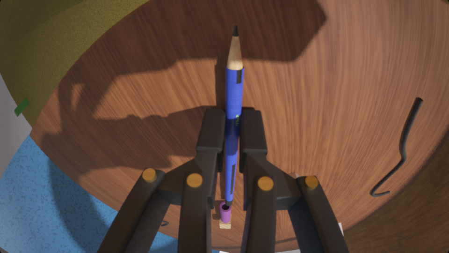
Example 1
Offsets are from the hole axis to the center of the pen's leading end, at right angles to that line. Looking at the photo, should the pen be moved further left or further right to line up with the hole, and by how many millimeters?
Further left, 3 mm
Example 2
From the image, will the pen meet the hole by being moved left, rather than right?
Yes
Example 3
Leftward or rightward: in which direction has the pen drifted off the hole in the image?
Rightward
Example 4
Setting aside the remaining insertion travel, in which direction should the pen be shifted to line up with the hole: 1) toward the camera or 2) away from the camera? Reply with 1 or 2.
1
